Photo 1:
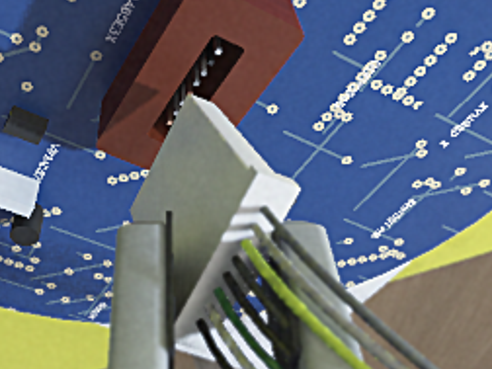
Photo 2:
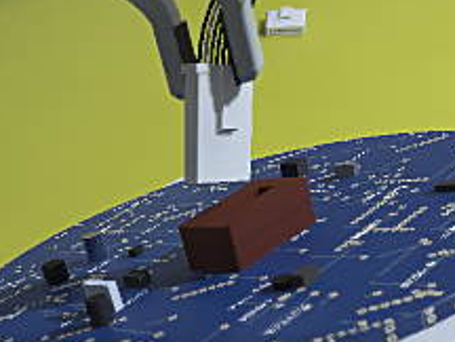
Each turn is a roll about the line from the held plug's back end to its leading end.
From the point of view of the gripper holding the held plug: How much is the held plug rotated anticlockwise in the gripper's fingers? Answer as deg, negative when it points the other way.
-26
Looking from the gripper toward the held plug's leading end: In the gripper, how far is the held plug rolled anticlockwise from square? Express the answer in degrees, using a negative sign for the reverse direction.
-26
